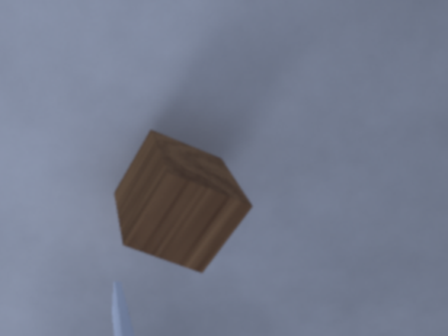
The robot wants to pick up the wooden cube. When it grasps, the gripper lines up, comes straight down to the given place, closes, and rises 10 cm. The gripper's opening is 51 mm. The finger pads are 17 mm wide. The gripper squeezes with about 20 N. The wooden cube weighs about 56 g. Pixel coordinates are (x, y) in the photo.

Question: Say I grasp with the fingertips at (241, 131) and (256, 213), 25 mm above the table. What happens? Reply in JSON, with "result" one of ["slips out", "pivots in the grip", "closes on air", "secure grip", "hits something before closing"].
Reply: {"result": "slips out"}
